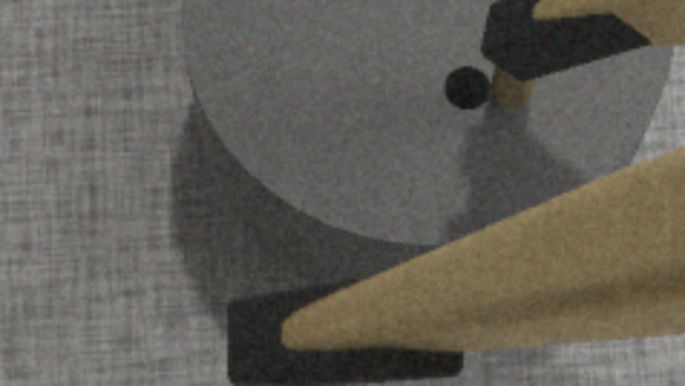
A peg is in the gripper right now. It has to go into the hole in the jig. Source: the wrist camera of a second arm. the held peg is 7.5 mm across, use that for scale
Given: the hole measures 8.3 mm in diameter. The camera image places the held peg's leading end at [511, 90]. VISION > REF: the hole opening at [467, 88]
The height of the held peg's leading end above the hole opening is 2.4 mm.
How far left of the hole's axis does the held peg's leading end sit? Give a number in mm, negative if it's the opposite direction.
-7.7
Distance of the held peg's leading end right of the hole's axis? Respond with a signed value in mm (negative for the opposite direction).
+7.7
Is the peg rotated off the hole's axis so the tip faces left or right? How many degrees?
Unclear from this view: somewhere between 13° left and 19° right. I'd look again from closer, or from another side.
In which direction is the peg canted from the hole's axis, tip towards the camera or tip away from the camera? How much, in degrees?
Unclear from this view: somewhere between 15° towards and 19° away. A closer look or another angle would help.
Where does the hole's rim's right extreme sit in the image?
[490, 92]
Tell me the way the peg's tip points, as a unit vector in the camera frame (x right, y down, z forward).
[0.01, 0.21, 0.98]
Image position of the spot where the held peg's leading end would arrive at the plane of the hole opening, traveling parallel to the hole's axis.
[509, 96]
